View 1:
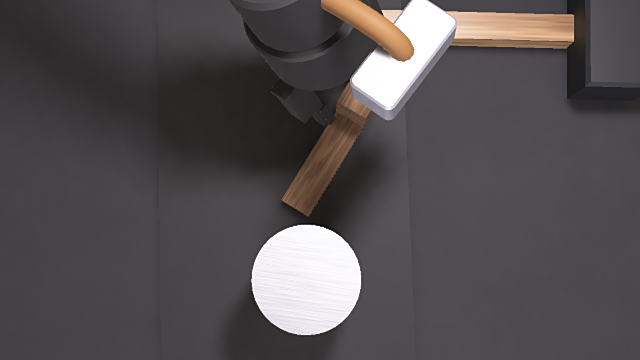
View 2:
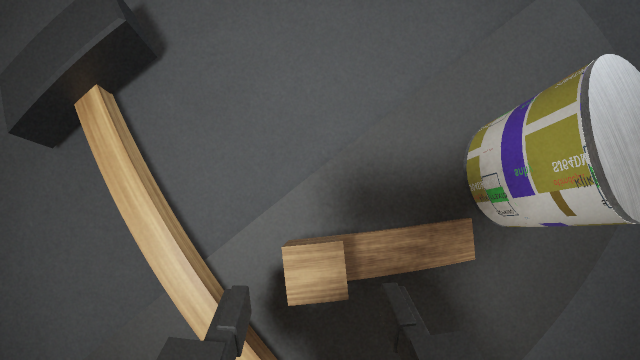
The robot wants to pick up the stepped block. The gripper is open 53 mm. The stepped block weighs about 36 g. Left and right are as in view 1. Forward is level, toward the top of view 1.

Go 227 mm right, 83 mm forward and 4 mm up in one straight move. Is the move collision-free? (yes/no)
yes
